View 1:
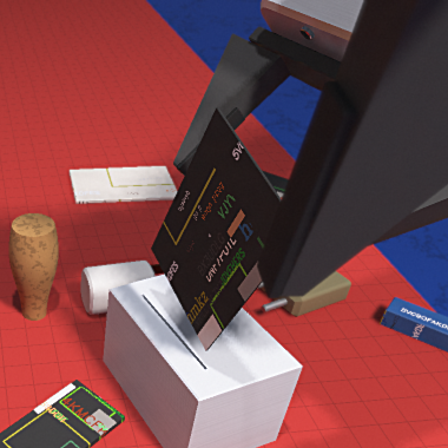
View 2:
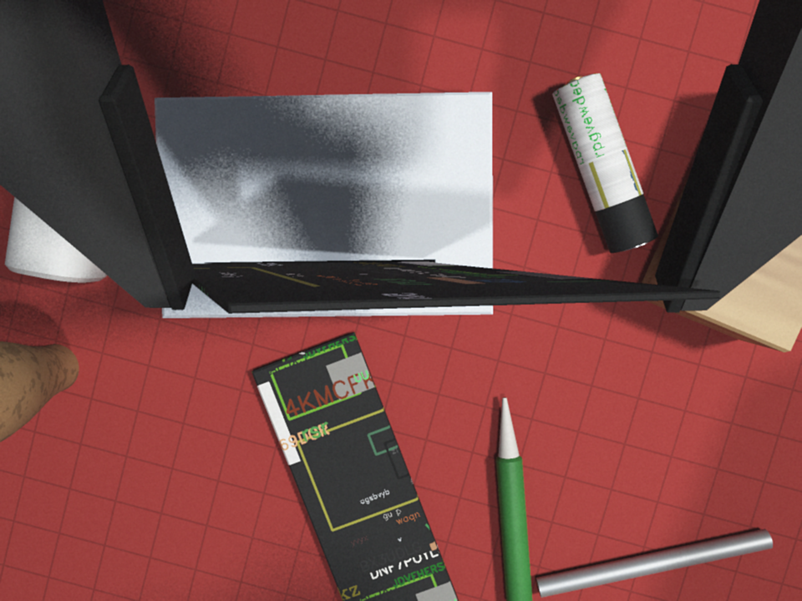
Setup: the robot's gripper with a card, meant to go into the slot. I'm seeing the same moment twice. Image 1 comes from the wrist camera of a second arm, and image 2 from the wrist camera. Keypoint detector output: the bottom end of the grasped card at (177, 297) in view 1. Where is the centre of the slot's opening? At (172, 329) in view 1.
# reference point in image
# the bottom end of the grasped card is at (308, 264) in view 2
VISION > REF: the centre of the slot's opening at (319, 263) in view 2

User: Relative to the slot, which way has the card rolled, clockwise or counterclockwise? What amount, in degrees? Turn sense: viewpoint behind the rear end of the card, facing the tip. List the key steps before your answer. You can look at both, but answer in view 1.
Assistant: Across its tip, its midline runs from (152, 250) to (205, 348)
Matched to the slot, that would run from (151, 251) to (205, 347)
So it's rolled about 1° clockwise
=> clockwise, 1 deg

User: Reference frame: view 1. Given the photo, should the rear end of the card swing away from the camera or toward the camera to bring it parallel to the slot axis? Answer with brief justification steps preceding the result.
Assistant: If it were straight, the card would be seen about 52° from end-on
It's seen about 35° from end-on
Its rear end leans 52 - 35 = 17° toward the camera, so its tip points away from the camera
=> away

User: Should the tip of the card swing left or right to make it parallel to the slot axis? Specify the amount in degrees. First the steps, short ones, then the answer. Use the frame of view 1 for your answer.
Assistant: Tip at (177, 297)
50 mm back along its center line: (217, 230)
If it were straight, that would be at (194, 198)
The difference has a component of 27.6 px right
At about 2.73 px/mm, that's 27.6 / 2.73 = 10.1 mm
Its rear end leans asin(10.1 / 50) = 12° that way, so its tip points left
=> right, 12 deg

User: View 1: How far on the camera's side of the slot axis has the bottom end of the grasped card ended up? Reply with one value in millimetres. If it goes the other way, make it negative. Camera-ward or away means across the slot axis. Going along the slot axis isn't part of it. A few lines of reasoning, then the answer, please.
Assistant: Tip at (177, 297), slot at (172, 329)
Gap along the axis ≈ 18.8 mm
Pushed straight in, it lands at (172, 329)
Its miss has a component of 0.1 px away from the camera
Scale that way ≈ 1.44 px/mm
Offset = 0.1 / 1.44 = 0.1 mm
=> -0.1
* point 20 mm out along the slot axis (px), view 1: (177, 295)
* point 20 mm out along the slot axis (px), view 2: (307, 265)
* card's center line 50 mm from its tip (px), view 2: (386, 279)
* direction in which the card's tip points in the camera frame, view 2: [-0.35, -0.09, 0.93]
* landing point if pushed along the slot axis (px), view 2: (319, 263)
